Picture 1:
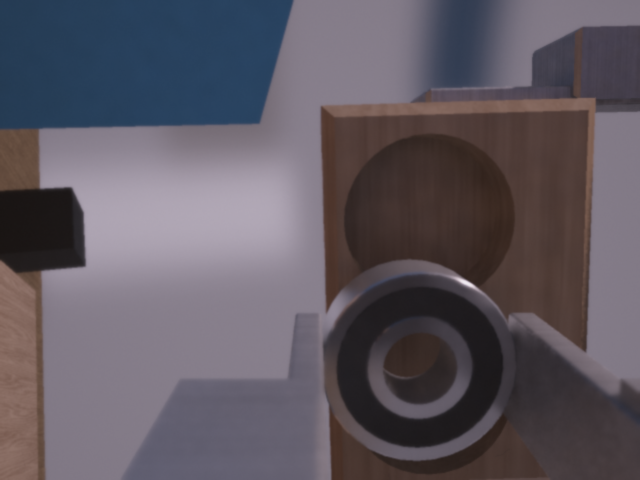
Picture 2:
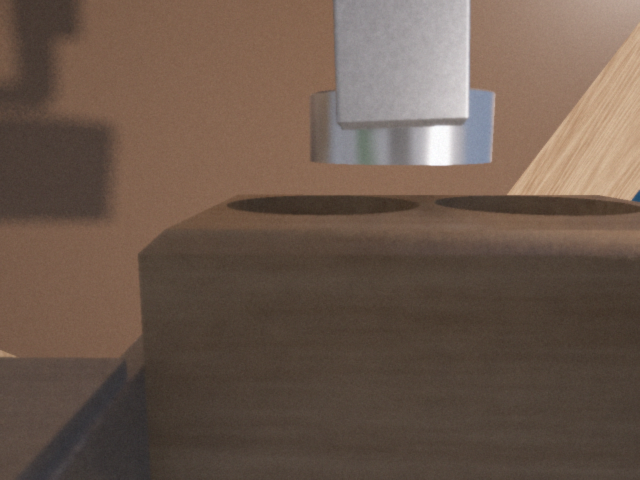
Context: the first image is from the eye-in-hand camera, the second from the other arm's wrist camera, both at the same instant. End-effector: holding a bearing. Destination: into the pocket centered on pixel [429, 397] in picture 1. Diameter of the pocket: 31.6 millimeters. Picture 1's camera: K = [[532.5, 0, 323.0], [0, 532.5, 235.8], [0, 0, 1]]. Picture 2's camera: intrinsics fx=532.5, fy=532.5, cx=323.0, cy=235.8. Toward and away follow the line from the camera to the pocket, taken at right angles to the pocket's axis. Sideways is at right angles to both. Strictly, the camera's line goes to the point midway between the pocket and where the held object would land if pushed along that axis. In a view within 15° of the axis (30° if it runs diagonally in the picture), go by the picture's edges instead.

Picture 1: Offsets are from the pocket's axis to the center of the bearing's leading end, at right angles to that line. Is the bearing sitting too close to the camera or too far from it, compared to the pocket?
Too close
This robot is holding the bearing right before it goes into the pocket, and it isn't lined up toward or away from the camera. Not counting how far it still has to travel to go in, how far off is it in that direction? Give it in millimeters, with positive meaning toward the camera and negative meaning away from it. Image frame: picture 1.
+13.9 mm
